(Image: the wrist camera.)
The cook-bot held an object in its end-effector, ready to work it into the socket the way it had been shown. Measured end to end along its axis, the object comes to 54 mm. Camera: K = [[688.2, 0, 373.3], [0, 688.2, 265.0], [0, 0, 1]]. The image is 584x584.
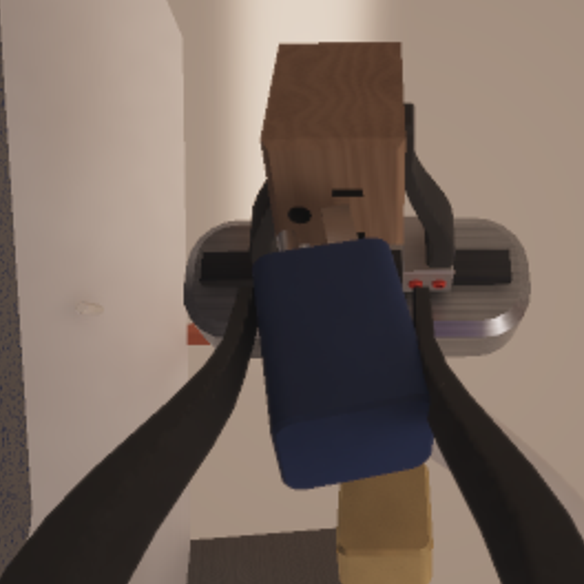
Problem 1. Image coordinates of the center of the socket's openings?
[325, 215]

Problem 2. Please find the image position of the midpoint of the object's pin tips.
[313, 231]

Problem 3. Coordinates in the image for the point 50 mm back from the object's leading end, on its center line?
[353, 428]

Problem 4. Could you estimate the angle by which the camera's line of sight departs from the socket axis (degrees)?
42°

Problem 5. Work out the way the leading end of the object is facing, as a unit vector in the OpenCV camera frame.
[-0.20, -0.72, 0.66]

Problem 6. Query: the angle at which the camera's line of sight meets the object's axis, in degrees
45°

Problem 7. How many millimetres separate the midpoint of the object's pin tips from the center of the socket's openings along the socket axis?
3 mm

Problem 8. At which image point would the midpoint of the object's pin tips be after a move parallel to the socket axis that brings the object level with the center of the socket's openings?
[314, 223]

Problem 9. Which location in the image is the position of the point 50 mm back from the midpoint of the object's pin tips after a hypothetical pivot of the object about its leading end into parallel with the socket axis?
[294, 430]

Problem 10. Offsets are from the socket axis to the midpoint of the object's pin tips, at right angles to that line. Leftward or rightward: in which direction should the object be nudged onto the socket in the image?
Rightward

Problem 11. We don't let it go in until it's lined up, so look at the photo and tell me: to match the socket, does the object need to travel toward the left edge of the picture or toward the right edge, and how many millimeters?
Toward the right edge, 2 mm

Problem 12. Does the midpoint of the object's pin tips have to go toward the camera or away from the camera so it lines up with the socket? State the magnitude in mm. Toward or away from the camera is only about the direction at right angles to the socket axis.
toward, 3 mm

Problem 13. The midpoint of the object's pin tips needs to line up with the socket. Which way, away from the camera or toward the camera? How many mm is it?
toward, 3 mm

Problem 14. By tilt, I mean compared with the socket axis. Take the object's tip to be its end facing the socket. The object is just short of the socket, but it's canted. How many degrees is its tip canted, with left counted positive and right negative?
+12°

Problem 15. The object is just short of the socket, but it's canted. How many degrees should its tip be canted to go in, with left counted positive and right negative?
-12°
